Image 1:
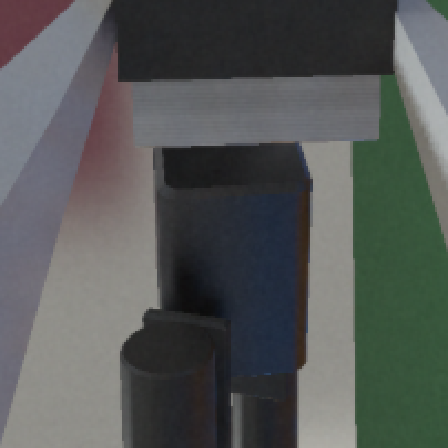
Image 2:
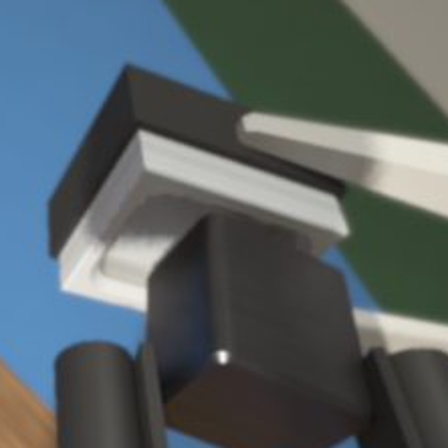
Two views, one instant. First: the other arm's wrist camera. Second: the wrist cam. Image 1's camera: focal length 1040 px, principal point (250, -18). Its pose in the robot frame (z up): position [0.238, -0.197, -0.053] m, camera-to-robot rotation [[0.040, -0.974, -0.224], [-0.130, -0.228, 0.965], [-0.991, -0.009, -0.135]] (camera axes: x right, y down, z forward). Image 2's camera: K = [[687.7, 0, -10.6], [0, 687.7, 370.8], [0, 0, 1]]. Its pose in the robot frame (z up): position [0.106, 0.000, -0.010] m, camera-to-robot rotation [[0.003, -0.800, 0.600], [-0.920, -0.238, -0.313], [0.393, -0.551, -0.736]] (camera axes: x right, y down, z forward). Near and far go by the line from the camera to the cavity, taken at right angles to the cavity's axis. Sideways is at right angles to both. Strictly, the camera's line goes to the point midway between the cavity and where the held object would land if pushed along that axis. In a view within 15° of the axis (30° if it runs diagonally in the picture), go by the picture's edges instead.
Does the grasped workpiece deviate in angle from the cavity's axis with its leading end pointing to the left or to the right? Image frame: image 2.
Right

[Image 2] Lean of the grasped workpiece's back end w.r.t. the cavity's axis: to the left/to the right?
Left

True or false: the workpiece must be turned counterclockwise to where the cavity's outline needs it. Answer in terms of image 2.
True

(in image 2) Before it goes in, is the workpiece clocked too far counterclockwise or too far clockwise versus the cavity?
clockwise

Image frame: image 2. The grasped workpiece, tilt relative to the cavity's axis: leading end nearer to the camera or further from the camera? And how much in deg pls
5° further

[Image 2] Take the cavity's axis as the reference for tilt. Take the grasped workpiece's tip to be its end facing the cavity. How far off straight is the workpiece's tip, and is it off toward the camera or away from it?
5°, away from the camera

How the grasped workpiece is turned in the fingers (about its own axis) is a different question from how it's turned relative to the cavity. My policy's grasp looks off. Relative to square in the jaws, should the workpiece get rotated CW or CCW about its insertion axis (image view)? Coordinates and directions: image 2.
CCW

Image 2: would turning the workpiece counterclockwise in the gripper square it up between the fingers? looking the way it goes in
yes

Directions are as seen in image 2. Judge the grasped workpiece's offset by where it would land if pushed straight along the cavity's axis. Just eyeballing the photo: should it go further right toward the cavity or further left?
It should go further left.
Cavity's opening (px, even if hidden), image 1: (247, 93)
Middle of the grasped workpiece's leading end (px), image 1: (226, 133)
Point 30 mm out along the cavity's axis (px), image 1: (248, 292)
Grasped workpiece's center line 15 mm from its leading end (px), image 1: (226, 230)
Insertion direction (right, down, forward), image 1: [0.00, -0.97, -0.23]
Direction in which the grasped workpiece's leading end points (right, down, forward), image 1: [0.01, -0.93, -0.36]
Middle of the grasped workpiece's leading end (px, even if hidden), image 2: (242, 275)
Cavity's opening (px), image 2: (197, 264)
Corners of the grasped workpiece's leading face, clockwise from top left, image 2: (210, 210), (342, 272), (268, 331), (147, 279)
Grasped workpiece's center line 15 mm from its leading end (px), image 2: (249, 345)
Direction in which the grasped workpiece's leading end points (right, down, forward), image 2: [0.15, -0.79, 0.60]
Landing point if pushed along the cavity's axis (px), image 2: (238, 260)
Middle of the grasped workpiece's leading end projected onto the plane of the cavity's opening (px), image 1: (226, 109)

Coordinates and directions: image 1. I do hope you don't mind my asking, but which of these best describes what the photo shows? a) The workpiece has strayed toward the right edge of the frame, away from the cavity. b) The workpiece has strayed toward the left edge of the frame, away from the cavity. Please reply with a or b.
b

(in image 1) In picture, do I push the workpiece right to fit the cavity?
Yes
